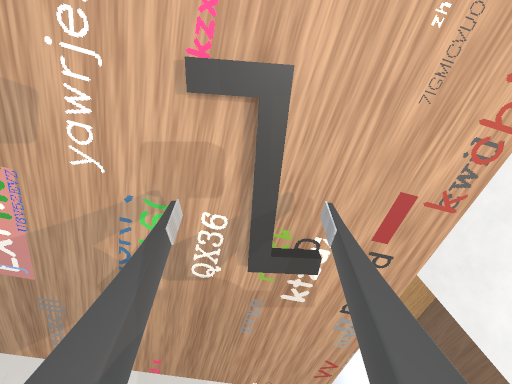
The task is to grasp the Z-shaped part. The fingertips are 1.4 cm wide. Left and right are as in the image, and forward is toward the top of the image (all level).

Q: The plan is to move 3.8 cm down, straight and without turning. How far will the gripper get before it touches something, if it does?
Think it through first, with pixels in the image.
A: Path of the gripper's tip: (252, 208) to (252, 183)
Height above the table: 2.1 cm to -1.7 cm
After 2.0 cm, a finger hits the table at (189, 200).
Answer: About 2.0 cm
